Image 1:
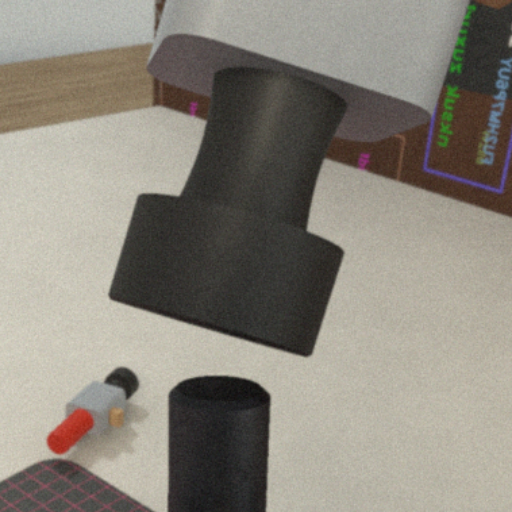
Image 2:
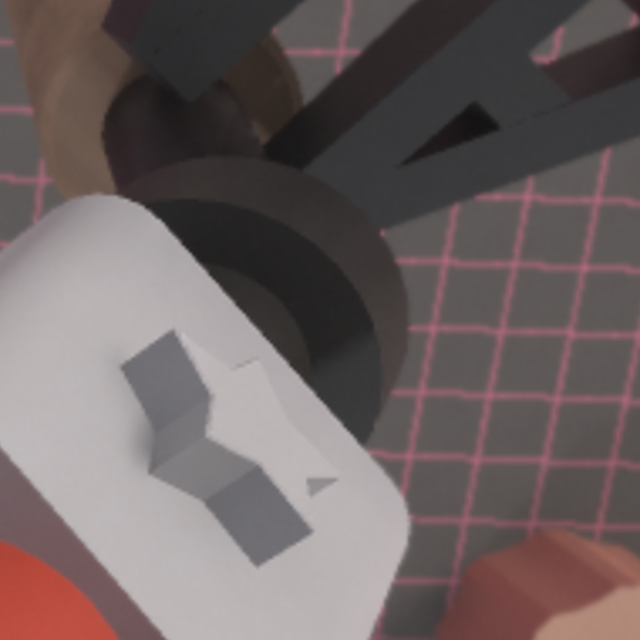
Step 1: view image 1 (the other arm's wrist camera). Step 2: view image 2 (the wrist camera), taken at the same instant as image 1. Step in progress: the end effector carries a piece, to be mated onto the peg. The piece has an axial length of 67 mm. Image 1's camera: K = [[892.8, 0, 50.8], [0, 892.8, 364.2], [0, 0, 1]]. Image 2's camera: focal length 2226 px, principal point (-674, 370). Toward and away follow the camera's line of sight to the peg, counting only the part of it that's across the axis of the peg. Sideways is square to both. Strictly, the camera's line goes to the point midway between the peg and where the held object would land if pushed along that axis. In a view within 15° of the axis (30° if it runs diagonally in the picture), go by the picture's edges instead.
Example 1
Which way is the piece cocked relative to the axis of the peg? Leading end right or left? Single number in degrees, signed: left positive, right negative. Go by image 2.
-16.8
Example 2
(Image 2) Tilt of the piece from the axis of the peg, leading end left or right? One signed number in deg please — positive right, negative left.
16.8
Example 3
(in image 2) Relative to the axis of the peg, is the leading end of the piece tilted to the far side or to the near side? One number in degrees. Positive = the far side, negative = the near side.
13.5
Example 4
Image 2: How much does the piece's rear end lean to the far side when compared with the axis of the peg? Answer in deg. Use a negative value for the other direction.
-13.5
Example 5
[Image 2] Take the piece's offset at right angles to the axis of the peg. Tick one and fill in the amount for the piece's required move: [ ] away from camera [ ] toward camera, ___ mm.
Toward camera, 1.2 mm
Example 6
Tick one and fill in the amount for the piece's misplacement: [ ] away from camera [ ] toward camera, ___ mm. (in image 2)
Away from camera, 1.2 mm
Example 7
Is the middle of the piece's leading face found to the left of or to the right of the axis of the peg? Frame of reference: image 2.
Left
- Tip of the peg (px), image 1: (219, 387)
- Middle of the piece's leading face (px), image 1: (206, 328)
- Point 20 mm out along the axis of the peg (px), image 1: (225, 119)
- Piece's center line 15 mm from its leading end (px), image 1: (265, 138)
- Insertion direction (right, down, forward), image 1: [0.03, 0.96, 0.28]
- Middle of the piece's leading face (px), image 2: (229, 314)
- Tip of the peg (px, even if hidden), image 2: (222, 252)
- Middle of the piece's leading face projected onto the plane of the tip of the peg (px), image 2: (215, 278)
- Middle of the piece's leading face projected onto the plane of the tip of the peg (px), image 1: (205, 383)
